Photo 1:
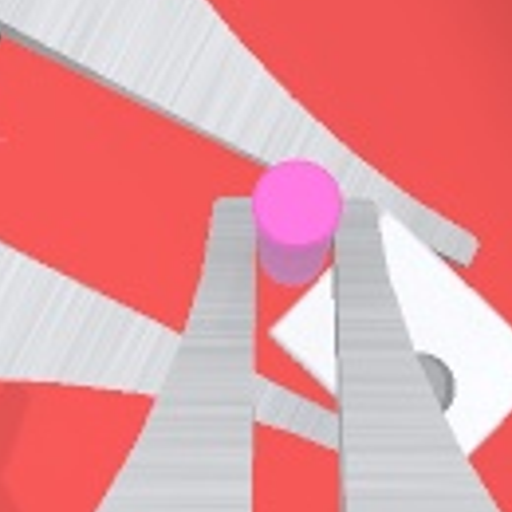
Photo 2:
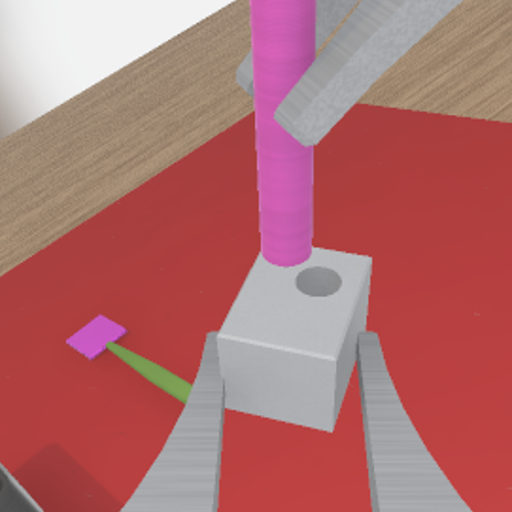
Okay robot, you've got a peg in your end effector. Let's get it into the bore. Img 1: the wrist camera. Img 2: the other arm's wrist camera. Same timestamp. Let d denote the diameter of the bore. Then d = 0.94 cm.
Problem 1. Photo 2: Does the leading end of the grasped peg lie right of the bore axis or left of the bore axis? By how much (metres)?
left, 0.006 m

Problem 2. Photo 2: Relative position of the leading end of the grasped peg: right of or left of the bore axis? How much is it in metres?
left, 0.006 m

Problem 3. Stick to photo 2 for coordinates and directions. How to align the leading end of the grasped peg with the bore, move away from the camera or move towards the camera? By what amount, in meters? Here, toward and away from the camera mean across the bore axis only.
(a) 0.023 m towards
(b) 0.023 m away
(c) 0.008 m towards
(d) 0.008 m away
b
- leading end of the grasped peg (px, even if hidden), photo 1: (292, 253)
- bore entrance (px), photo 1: (420, 387)
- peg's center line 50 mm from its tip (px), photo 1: (297, 204)
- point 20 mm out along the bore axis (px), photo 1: (435, 388)
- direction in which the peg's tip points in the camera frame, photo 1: [0.00, 0.07, 1.00]
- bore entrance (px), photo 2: (318, 281)
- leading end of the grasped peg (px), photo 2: (286, 252)
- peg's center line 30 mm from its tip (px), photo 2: (283, 62)
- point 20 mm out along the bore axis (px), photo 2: (320, 197)
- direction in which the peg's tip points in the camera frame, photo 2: [0.02, 0.69, 0.73]
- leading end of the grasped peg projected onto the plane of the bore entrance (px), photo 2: (288, 364)
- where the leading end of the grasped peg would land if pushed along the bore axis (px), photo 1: (290, 269)
